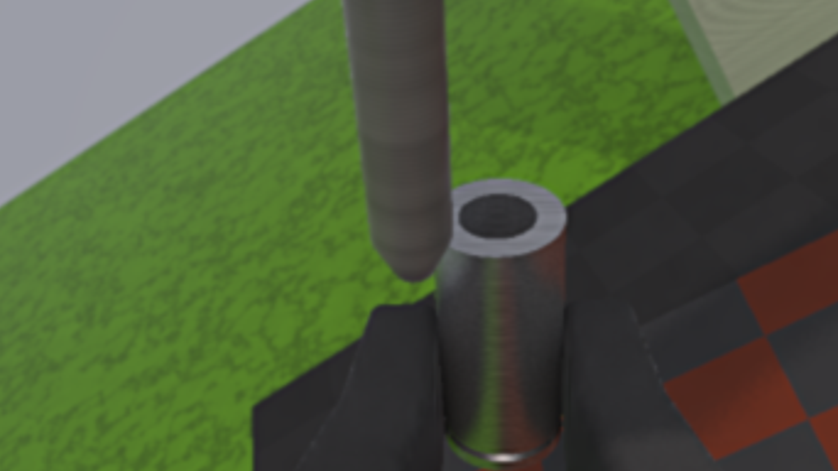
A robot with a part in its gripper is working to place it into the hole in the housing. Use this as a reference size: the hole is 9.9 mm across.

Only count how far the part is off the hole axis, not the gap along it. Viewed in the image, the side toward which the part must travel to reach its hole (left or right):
Right
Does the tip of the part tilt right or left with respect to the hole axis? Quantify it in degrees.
left, 1°
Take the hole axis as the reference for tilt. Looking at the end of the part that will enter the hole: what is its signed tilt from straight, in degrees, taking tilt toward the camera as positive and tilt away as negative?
-9°
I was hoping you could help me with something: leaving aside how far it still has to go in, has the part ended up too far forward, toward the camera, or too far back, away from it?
forward
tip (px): [414, 267]
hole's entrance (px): [497, 215]
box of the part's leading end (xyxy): [393, 251, 435, 282]
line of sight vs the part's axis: 43°
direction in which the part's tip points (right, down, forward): [0.03, 0.71, 0.70]
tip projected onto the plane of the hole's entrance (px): [417, 297]
